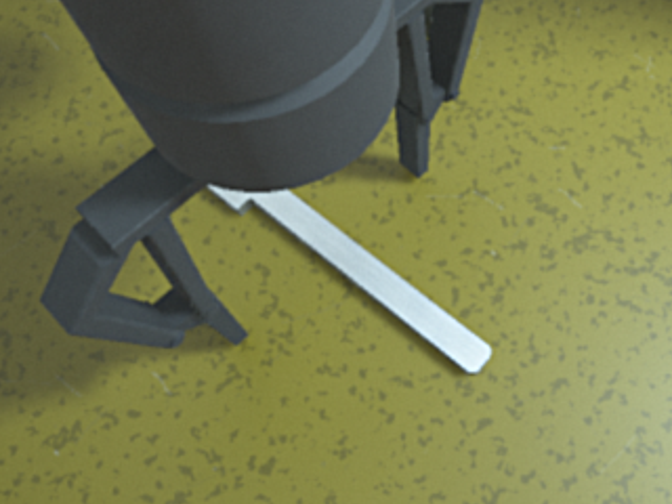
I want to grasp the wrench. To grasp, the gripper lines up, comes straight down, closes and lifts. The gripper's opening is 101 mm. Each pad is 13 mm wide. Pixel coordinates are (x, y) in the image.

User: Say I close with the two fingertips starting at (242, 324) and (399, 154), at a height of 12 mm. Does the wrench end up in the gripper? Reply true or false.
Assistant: false
